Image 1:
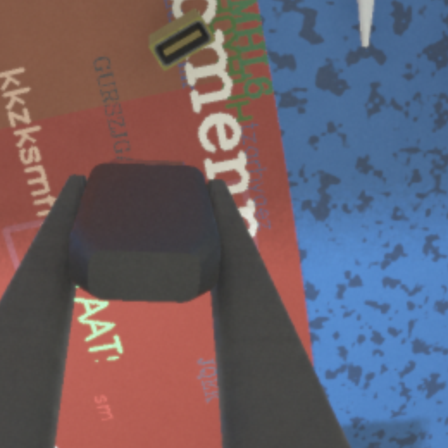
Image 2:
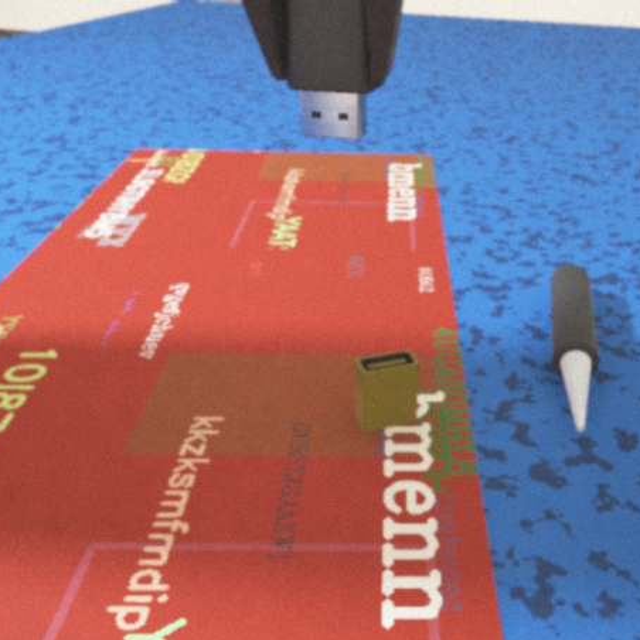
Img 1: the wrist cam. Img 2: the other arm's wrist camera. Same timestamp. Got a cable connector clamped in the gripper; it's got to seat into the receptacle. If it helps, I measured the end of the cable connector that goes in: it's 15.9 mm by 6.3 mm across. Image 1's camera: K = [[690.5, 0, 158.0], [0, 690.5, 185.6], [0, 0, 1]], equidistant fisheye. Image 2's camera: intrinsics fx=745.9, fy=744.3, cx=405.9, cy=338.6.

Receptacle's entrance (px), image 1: (182,43)
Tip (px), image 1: (147,174)
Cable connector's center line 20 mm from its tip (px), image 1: (146,206)
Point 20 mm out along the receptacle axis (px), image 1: (186,54)
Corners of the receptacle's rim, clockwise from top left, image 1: (154,47), (199,21), (210,39), (165,65)
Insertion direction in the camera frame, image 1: [-0.02, -0.35, 0.94]
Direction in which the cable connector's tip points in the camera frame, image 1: [-0.01, -0.30, 0.95]
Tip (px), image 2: (334,134)
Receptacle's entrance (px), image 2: (387,361)
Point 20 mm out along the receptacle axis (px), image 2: (387,306)
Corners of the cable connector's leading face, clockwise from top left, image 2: (300,135), (308,130), (368,134), (361,139)
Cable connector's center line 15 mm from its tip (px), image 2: (333,72)
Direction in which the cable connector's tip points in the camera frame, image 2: [-0.02, 0.89, 0.46]
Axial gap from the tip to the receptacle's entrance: 76.0 mm
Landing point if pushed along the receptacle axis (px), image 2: (340,383)
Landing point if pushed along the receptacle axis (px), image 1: (146,92)
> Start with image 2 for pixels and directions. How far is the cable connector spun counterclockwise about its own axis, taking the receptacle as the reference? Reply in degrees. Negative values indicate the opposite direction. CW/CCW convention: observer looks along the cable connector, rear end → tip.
-33
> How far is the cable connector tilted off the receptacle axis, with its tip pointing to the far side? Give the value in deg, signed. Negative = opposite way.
-3
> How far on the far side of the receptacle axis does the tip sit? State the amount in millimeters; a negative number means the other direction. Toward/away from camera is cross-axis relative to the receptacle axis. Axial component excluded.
-12.3
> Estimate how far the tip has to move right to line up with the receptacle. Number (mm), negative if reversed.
14.5
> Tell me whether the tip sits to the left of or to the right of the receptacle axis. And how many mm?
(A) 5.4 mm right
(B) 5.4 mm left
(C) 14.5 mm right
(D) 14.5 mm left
D
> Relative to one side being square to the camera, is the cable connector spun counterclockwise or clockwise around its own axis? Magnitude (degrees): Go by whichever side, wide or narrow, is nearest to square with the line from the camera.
19° clockwise
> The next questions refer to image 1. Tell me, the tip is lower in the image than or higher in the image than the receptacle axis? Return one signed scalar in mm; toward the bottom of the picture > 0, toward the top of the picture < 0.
15.5
